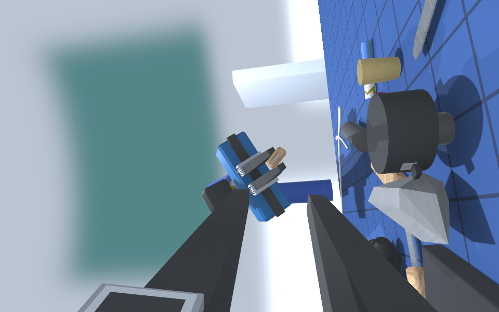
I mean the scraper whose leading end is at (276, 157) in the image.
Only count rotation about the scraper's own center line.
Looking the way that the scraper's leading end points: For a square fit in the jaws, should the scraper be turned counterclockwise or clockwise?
Counterclockwise
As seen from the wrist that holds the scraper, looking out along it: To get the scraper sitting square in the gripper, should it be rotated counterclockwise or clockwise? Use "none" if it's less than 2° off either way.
Counterclockwise
